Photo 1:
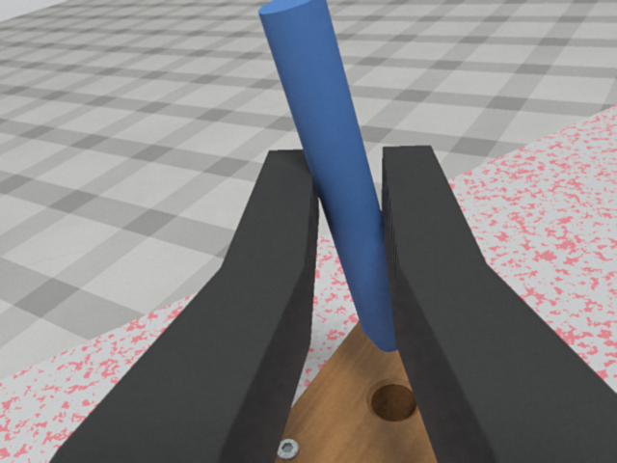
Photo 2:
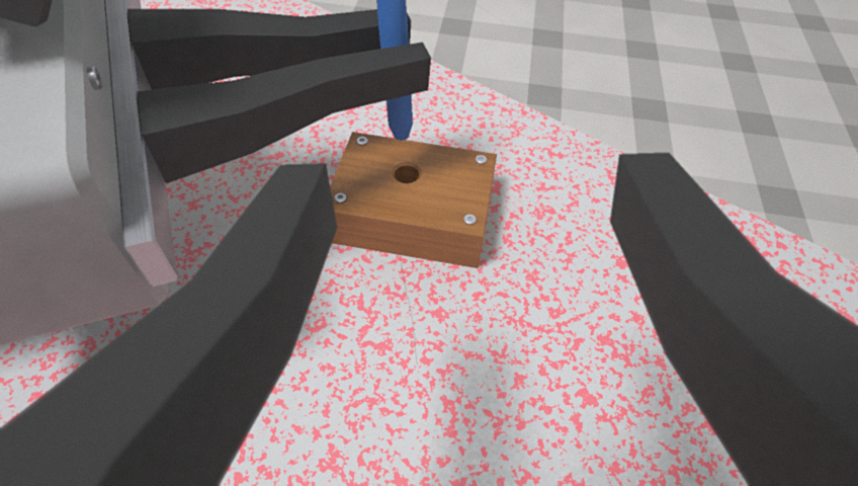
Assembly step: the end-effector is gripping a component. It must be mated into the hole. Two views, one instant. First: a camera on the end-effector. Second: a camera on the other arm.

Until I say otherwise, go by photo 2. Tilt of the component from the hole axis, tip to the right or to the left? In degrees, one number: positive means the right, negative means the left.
3.6

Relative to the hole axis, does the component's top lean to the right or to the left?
left

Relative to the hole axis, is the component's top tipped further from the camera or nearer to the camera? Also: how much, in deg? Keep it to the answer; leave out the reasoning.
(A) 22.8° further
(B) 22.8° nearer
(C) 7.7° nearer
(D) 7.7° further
D

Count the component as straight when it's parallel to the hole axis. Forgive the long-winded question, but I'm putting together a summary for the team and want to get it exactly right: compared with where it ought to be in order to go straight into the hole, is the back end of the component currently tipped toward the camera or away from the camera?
Away

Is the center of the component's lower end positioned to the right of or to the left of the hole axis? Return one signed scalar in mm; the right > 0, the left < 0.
-2

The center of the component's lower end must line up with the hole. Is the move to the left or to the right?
right

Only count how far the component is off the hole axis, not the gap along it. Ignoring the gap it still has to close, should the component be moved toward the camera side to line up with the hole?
No

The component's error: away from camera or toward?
Toward the camera.

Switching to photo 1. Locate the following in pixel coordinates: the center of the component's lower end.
(390, 341)

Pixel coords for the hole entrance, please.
(393, 399)

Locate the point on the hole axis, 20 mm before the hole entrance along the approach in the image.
(387, 324)

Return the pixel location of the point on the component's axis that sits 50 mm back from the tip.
(310, 69)

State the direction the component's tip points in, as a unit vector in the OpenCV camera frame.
[0.28, 0.79, 0.54]

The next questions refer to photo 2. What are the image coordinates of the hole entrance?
(406, 172)

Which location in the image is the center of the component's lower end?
(401, 136)

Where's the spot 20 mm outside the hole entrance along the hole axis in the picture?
(407, 129)

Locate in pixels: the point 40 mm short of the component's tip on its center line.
(392, 15)

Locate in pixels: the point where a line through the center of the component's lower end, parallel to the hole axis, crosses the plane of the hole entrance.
(401, 174)

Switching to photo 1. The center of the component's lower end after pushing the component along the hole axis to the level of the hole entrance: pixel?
(395, 407)
